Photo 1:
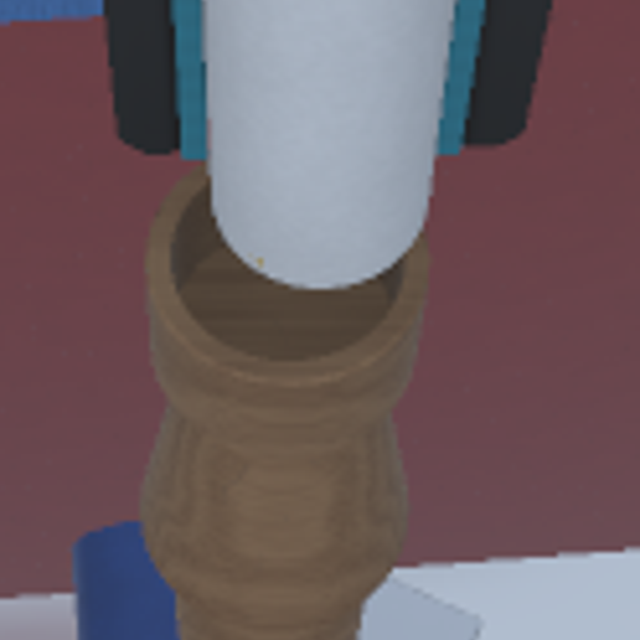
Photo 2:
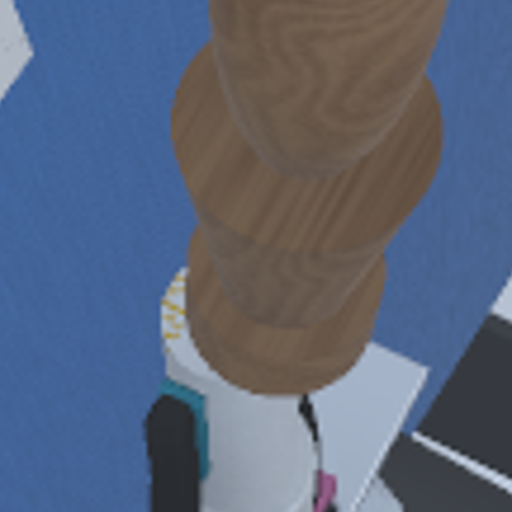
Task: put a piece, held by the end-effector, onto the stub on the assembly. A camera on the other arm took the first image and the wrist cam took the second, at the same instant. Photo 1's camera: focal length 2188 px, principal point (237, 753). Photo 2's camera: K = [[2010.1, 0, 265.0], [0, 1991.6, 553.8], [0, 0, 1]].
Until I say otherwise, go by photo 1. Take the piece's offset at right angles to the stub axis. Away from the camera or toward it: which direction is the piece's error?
Toward the camera.
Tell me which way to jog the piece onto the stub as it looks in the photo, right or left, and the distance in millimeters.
Right, 2.0 millimeters
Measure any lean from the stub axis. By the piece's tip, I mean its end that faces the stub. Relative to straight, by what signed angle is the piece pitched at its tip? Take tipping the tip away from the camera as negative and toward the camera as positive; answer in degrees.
-3°
